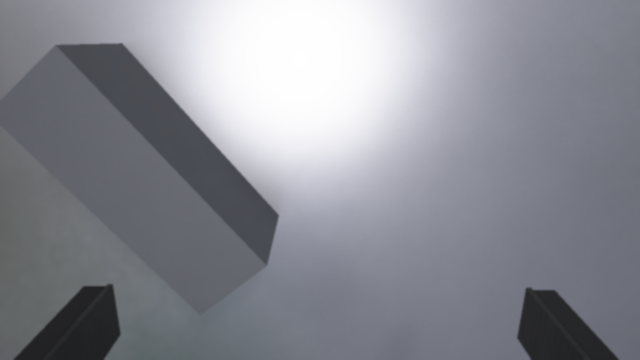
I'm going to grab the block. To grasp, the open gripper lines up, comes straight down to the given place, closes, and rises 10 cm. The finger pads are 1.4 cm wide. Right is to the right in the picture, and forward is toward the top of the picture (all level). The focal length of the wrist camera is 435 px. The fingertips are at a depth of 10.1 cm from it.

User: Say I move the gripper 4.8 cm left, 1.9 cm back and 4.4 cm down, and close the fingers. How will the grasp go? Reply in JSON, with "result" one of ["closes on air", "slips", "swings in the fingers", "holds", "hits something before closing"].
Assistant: {"result": "slips"}

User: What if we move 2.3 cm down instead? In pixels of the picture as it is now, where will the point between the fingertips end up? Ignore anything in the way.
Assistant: (319, 263)

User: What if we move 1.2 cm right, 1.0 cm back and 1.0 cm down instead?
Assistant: (366, 320)

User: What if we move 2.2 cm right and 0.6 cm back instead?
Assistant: (412, 334)

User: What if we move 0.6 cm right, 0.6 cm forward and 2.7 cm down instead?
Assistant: (340, 235)

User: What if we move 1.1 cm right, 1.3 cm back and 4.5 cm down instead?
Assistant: (353, 265)

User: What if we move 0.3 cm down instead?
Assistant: (319, 304)
